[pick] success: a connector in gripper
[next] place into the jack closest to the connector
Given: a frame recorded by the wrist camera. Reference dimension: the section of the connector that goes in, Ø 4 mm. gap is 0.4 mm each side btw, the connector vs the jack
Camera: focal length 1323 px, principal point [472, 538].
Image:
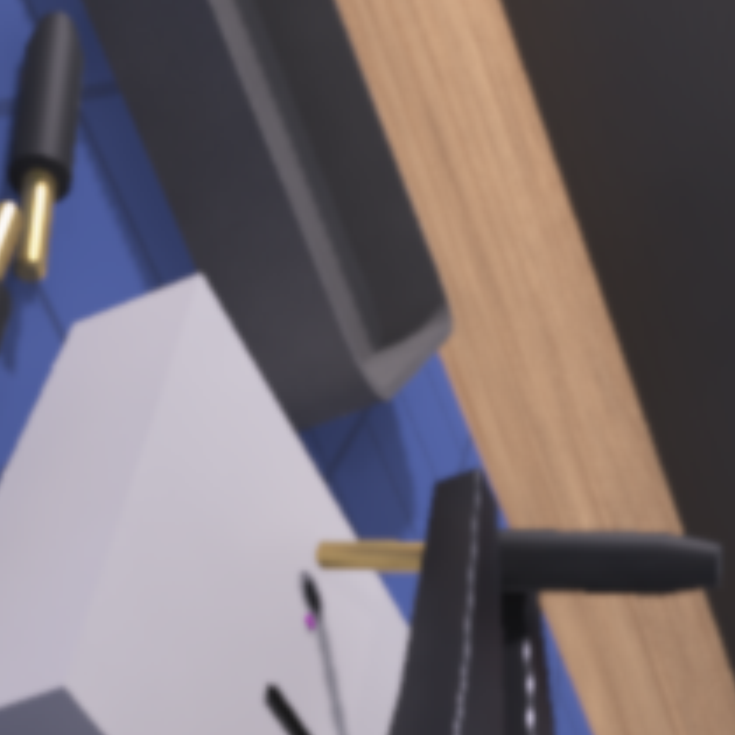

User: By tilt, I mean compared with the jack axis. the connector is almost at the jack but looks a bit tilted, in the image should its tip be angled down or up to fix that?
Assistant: its tip should be angled down.
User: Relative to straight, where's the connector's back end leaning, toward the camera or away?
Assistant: It's leaning toward the camera.
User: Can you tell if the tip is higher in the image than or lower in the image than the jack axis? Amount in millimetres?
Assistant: Higher, 4.9 mm
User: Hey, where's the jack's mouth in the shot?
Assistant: [311, 596]
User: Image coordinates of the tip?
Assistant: [318, 554]
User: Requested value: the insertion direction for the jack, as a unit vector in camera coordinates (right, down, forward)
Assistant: [-0.93, 0.31, 0.22]
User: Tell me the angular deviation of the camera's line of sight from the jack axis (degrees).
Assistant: 70°
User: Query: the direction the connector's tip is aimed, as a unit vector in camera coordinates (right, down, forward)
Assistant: [-0.97, -0.02, 0.26]
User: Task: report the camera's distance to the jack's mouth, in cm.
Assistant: 17.5 cm
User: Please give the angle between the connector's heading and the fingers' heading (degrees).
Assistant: 78°
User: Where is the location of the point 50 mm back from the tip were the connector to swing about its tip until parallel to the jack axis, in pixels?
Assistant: [678, 433]
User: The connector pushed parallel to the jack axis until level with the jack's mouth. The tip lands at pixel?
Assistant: [307, 558]
